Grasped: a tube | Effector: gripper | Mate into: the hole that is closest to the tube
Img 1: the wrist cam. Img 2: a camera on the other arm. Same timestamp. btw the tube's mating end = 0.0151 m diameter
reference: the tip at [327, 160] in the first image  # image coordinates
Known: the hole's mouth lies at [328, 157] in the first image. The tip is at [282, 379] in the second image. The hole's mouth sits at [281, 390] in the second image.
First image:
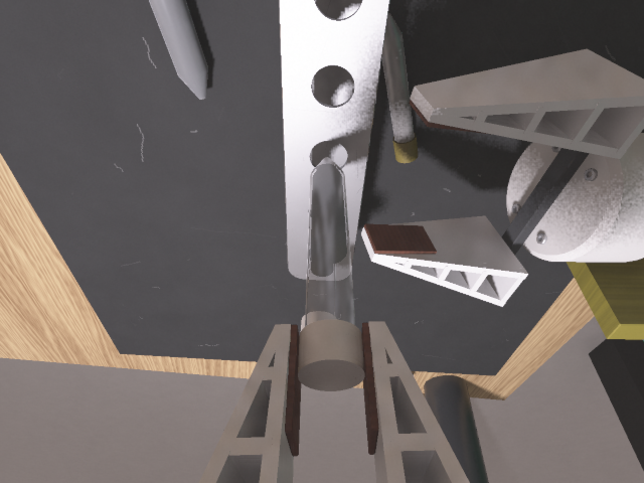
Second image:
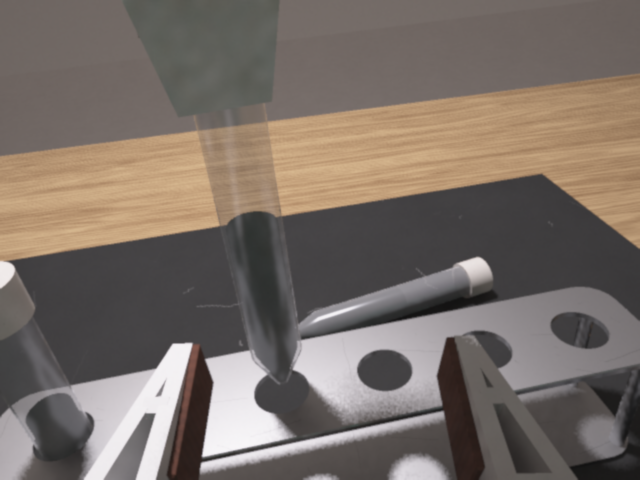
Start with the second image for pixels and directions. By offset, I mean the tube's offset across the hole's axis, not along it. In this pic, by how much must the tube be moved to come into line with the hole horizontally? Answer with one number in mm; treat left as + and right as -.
+0.8 mm
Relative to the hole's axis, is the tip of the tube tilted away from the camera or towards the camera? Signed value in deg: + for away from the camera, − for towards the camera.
2
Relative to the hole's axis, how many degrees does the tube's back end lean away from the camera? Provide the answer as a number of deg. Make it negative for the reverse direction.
-2
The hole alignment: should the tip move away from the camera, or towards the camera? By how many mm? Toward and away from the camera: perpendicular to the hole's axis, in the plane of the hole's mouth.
towards, 0.6 mm
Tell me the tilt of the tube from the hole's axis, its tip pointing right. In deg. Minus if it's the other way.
0
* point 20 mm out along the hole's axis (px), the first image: [327, 183]
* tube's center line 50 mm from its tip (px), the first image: [328, 237]
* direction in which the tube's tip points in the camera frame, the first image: [-0.01, -0.71, 0.71]
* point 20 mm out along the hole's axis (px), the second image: [271, 343]
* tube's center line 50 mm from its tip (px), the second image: [256, 248]
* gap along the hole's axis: 3.9 mm
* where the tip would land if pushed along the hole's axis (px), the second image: [283, 388]
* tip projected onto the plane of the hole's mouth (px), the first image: [327, 155]
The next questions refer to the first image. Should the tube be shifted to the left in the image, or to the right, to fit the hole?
It should be shifted to the right.
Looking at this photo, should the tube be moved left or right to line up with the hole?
It should be moved right.
